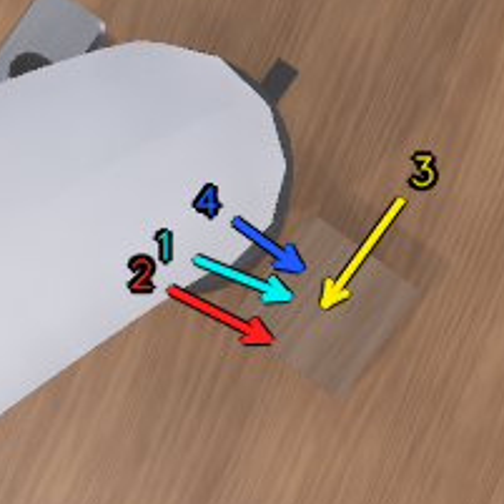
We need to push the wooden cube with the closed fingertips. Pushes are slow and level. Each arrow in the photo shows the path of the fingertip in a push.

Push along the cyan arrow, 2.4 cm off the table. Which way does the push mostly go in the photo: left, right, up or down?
right

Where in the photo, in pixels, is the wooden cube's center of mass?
[323, 307]

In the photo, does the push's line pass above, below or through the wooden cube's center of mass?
Through it

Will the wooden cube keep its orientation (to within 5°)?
Yes
